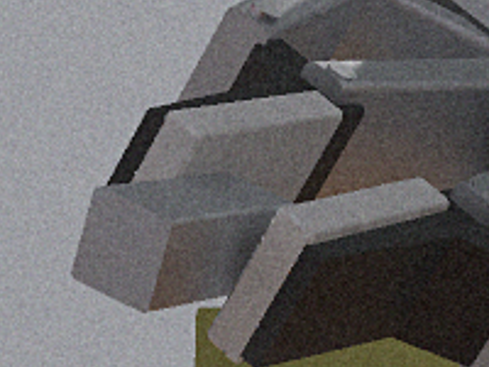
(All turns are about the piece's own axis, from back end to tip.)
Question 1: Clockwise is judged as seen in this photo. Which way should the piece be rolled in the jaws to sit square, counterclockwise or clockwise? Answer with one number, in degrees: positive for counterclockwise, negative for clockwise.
-16

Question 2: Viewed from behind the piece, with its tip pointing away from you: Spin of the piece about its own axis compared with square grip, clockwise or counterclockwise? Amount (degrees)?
Clockwise, 16 degrees

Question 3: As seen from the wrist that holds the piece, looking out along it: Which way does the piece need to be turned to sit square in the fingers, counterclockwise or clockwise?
Counterclockwise

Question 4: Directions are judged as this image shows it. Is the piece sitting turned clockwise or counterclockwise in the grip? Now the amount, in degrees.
Counterclockwise, 16 degrees
